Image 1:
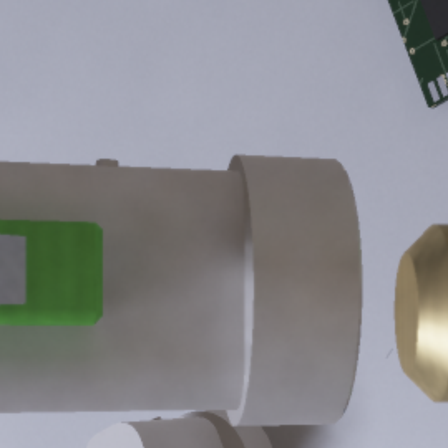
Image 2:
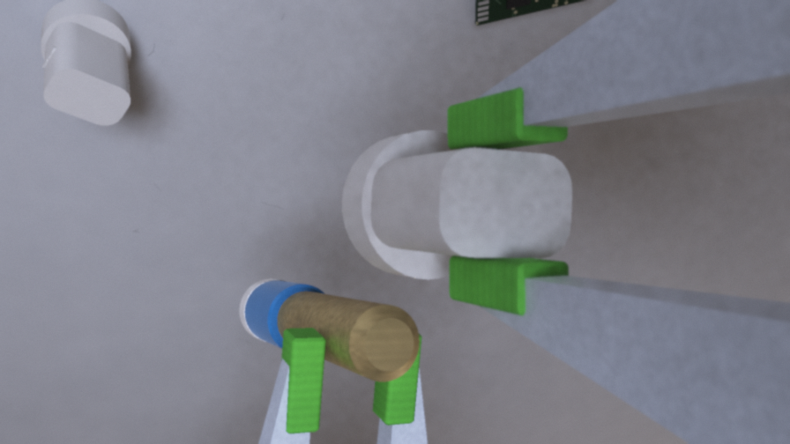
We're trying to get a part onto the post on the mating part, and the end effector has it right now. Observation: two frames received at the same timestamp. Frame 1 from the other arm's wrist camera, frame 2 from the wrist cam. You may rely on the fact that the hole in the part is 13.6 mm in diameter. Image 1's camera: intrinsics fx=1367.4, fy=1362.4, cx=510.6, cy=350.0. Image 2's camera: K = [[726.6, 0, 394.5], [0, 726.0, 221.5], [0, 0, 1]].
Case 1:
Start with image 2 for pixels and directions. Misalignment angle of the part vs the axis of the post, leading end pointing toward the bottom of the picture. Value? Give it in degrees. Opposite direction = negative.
-3
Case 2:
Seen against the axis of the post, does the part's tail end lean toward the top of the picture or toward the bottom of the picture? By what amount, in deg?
Down, 3°
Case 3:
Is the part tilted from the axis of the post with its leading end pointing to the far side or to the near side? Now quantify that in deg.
Near side, 1°
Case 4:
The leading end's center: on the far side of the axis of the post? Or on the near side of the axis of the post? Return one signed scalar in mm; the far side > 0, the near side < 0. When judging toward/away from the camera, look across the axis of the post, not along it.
0.5
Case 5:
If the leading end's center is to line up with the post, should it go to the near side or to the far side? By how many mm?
Near side, 0.5 mm
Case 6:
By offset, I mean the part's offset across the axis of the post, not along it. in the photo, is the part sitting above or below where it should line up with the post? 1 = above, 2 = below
1
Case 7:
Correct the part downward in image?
Yes
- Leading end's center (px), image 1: (333, 292)
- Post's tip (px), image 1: (406, 313)
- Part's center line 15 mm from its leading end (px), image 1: (152, 289)
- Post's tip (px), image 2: (389, 344)
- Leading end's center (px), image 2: (406, 205)
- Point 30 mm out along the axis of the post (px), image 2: (486, 372)
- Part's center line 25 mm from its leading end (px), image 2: (489, 204)
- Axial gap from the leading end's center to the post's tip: 1.7 mm
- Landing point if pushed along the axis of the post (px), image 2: (402, 205)
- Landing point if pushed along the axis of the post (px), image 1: (353, 292)
